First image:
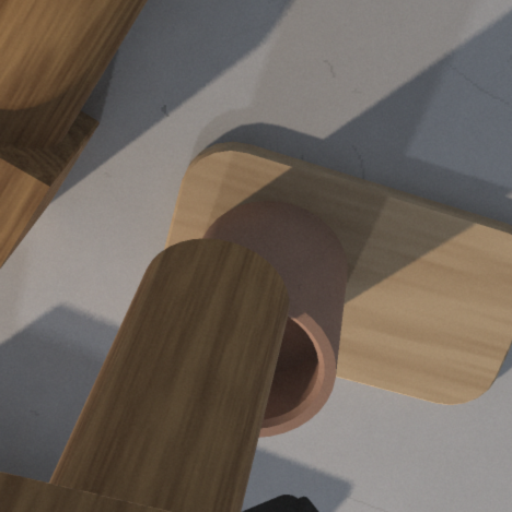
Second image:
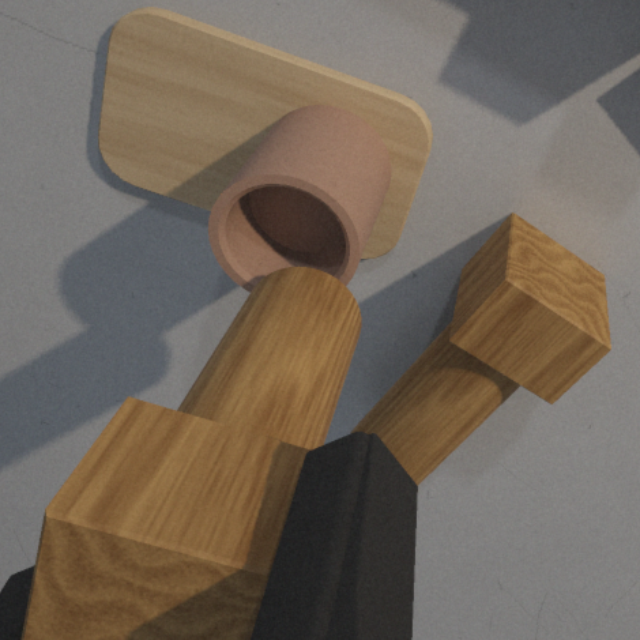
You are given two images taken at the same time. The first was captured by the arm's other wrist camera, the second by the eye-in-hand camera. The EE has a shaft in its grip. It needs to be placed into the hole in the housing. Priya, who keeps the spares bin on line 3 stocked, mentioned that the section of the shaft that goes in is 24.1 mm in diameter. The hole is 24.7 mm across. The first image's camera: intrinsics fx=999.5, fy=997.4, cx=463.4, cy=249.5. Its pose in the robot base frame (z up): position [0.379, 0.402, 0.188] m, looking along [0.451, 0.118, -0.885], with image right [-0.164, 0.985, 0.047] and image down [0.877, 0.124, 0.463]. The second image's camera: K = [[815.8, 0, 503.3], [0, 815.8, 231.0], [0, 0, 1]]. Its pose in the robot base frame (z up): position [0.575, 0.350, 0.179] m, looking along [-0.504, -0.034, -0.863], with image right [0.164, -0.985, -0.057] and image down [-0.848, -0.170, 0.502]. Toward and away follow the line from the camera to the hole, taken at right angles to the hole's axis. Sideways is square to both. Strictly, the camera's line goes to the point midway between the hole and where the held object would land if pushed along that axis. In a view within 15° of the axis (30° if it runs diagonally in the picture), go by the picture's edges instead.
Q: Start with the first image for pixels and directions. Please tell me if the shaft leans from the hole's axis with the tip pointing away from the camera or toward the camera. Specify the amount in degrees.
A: Toward, 7°
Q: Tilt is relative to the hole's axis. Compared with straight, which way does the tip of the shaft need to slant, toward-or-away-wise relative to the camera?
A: Away from the camera
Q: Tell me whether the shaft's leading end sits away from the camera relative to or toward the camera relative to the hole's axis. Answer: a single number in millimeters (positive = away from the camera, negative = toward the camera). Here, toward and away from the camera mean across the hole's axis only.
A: -14.2
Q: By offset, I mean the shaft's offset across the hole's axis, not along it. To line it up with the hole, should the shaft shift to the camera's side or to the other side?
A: the other side
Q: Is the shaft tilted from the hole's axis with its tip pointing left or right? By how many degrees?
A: 0°
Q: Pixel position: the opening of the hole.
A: [247, 367]
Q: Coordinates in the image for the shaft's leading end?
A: [216, 298]
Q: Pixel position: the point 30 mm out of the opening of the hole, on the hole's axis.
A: [218, 481]
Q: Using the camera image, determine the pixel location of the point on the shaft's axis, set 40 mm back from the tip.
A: [153, 482]
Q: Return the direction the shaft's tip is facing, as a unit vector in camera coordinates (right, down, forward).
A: [0.00, -0.57, 0.82]
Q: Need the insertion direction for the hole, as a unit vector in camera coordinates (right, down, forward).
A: [-0.05, -0.46, 0.88]
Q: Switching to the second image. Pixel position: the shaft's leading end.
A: [303, 318]
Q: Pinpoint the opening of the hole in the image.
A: [284, 242]
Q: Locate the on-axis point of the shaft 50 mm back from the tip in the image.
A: [228, 480]
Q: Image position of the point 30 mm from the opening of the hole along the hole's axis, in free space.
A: [233, 333]
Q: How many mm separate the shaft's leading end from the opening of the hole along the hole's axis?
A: 3.6 mm
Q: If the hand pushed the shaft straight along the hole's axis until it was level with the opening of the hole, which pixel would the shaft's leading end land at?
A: [308, 308]
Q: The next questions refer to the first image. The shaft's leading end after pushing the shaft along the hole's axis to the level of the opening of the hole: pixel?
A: [219, 288]
